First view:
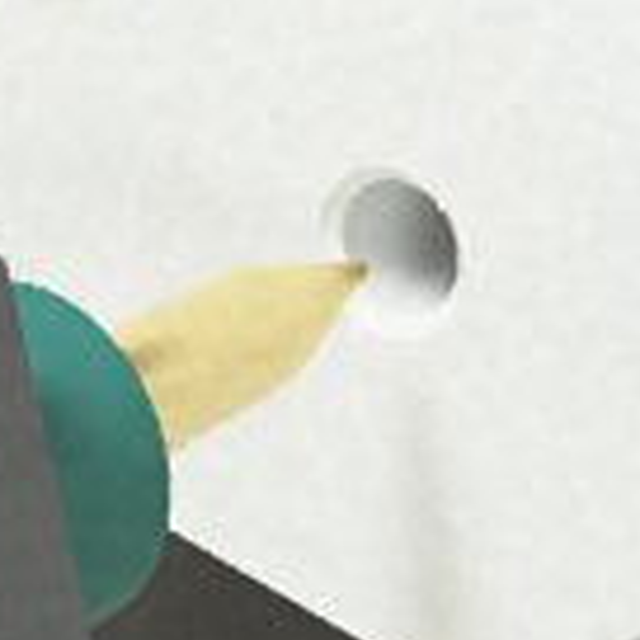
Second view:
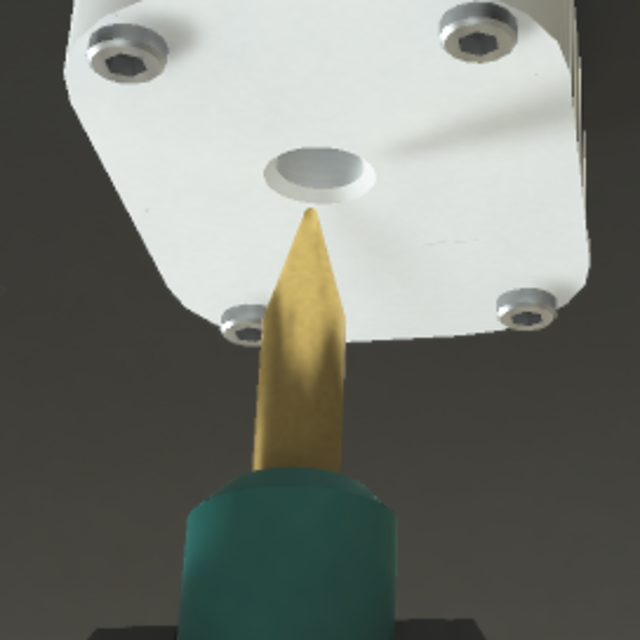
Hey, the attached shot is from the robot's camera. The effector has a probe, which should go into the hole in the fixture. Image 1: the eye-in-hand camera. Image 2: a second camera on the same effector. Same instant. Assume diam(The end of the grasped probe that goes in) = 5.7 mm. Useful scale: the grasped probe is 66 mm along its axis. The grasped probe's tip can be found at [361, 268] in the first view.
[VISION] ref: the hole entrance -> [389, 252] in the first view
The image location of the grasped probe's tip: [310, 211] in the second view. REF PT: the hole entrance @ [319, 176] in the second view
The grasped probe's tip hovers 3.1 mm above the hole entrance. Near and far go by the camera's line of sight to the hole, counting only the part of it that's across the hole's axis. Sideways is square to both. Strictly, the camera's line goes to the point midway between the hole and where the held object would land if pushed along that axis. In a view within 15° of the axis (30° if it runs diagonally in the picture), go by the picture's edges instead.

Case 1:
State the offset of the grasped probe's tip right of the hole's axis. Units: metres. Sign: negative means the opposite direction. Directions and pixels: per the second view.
-0.0005
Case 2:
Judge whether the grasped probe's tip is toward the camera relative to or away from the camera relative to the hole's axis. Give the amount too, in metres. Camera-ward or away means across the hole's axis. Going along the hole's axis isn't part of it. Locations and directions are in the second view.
toward, 0.0003 m
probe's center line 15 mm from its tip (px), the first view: [156, 382]
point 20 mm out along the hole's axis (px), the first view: [118, 405]
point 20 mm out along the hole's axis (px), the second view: [305, 439]
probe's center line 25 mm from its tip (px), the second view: [291, 559]
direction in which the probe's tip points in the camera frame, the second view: [-0.04, -0.83, 0.56]
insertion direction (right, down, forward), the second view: [-0.04, -0.82, 0.57]
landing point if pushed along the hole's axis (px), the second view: [312, 173]
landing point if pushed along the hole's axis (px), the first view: [398, 248]
